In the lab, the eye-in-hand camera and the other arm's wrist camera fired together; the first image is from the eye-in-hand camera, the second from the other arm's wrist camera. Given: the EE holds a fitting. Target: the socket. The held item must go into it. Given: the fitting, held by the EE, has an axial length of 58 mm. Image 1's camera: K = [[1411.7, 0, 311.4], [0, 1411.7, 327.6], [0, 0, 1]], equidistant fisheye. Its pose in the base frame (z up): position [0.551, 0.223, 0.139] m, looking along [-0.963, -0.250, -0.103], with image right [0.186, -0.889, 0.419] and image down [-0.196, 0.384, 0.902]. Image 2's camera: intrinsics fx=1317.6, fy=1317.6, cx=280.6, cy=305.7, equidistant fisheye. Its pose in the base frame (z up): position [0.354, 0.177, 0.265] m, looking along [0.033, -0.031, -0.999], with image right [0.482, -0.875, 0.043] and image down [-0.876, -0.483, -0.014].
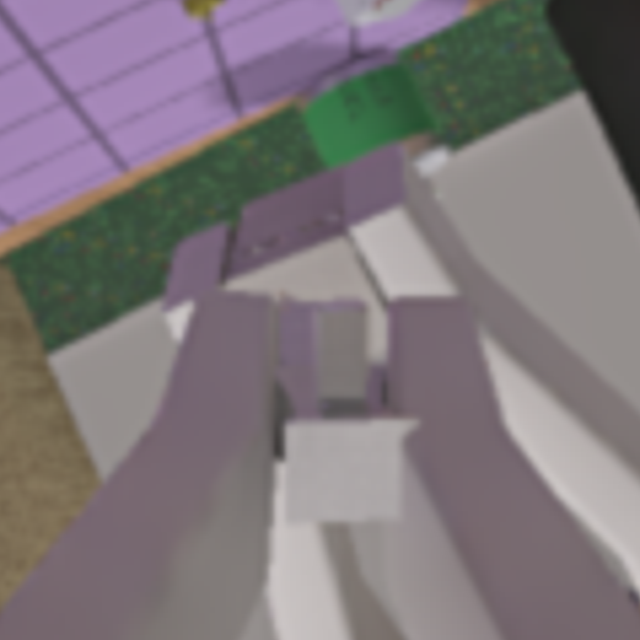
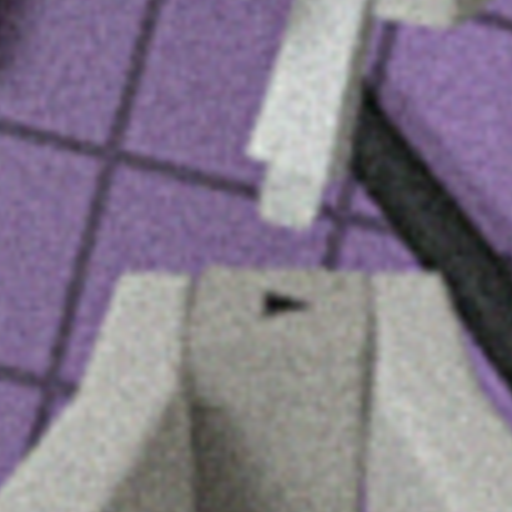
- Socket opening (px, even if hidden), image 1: (310, 314)
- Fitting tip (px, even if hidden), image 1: (289, 308)
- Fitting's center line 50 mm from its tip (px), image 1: (340, 443)
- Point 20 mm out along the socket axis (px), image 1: (302, 383)
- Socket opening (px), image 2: (281, 304)
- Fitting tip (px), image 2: (282, 220)
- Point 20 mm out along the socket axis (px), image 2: (281, 137)
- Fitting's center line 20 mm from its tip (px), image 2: (324, 52)
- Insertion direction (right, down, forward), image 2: [0.00, 0.89, 0.46]
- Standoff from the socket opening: 8.0 mm
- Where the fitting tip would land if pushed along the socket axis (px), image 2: (282, 283)
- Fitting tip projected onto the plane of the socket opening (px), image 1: (293, 283)

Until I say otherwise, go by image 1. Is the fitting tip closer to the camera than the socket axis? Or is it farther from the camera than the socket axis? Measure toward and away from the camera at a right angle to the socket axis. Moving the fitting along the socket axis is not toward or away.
Closer

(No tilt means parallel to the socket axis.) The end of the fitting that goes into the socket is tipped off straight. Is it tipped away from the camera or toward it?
away

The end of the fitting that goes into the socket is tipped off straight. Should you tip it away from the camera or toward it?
toward

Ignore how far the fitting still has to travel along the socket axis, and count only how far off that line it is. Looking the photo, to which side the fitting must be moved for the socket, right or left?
Right

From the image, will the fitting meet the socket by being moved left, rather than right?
No

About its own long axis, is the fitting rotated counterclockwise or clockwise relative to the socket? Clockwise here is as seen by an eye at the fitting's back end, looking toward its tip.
Clockwise

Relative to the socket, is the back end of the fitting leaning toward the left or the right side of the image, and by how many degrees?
Toward the right side, 8 degrees

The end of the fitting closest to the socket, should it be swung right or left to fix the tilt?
It should be swung right.
